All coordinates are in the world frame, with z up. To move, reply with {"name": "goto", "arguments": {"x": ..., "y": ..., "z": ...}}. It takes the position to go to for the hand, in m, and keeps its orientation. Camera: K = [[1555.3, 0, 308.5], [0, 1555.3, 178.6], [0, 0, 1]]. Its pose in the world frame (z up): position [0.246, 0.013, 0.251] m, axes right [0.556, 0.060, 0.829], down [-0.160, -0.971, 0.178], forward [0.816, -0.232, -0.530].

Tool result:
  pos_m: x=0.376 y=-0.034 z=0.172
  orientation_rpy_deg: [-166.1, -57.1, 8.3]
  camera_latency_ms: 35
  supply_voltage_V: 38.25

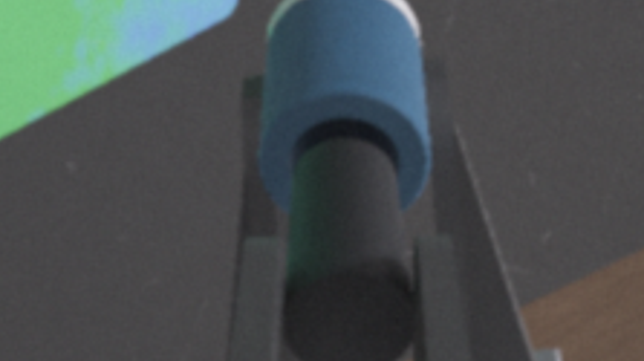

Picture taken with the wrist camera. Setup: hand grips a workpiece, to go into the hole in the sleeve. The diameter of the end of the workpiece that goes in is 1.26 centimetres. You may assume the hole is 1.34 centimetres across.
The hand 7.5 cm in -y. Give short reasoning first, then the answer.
Now at x=0.376 y=-0.034 z=0.172
Move by x=0.000 y=-0.075 z=0.000
x: 0.376 + 0.000 = 0.376
y: -0.034 - 0.075 = -0.109
z: 0.172 + 0.000 = 0.172
Answer: {"name": "goto", "arguments": {"x": 0.376, "y": -0.109, "z": 0.172}}
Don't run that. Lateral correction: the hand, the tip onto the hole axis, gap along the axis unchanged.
{"name": "goto", "arguments": {"x": 0.378, "y": -0.038, "z": 0.171}}
